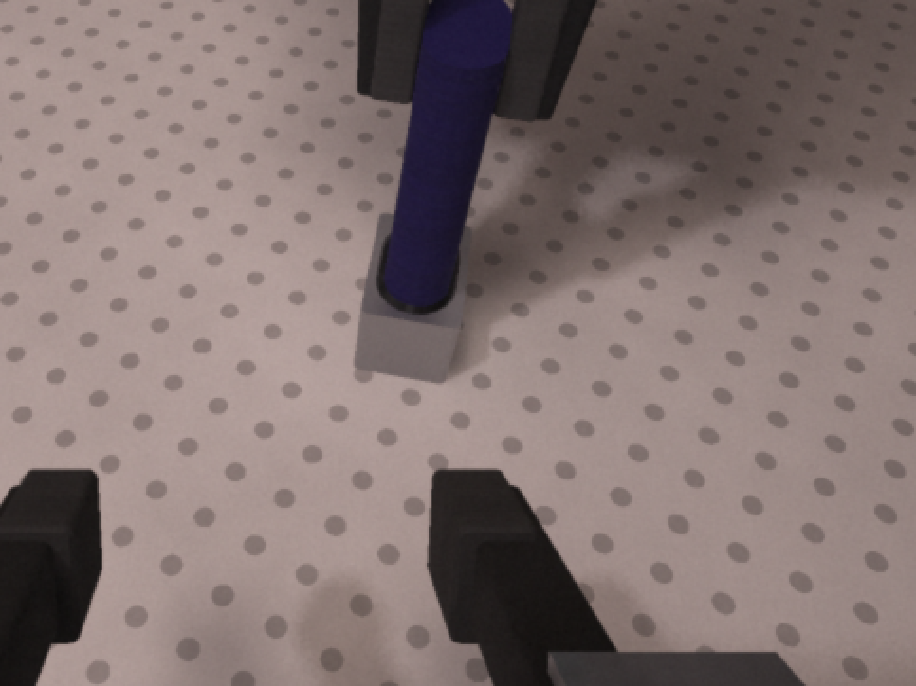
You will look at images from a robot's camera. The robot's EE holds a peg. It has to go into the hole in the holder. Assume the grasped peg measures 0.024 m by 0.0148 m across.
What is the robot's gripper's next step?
It's lined up and straight, so guide it straight in.
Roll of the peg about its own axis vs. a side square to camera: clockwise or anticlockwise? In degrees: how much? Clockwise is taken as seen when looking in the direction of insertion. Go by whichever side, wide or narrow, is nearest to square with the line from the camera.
anticlockwise, 2°
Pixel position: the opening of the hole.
(418, 267)
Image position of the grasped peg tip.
(419, 265)
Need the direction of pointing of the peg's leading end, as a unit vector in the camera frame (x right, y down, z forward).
[0.00, 0.61, 0.79]
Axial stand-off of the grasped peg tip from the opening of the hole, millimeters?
1.1 mm
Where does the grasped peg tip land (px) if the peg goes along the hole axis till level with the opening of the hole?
(418, 268)
